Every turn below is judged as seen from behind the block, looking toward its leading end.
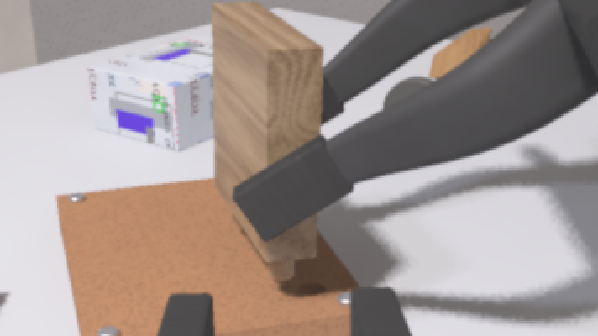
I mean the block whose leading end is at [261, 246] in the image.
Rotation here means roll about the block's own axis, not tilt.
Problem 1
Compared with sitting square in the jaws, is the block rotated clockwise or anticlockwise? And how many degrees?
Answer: 18° anticlockwise

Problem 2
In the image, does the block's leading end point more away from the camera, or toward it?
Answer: away

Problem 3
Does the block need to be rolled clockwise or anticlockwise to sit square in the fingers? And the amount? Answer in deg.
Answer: 18° clockwise
